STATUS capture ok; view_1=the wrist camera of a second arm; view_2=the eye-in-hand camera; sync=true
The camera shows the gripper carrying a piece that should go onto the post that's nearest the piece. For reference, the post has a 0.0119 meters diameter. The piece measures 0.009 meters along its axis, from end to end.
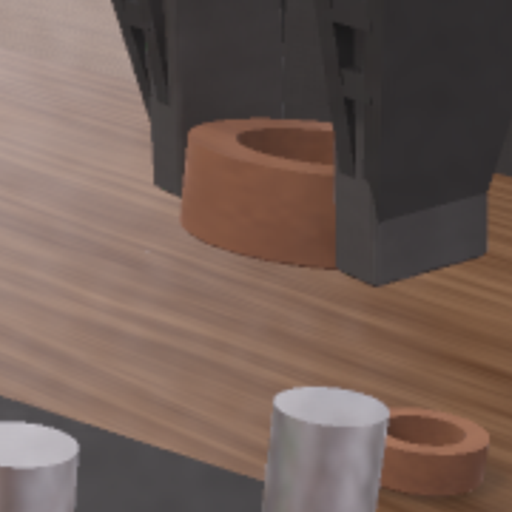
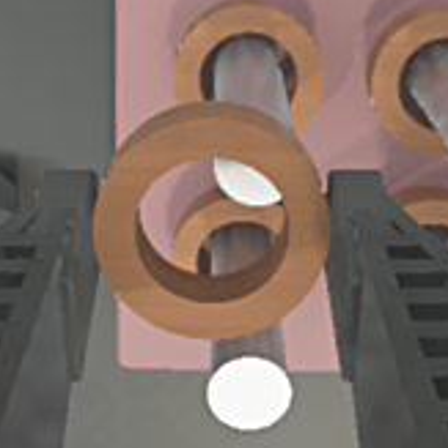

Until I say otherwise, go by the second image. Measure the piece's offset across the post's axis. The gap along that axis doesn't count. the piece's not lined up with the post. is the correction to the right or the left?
to the right
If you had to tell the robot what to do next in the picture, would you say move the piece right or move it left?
I'd say move it right.
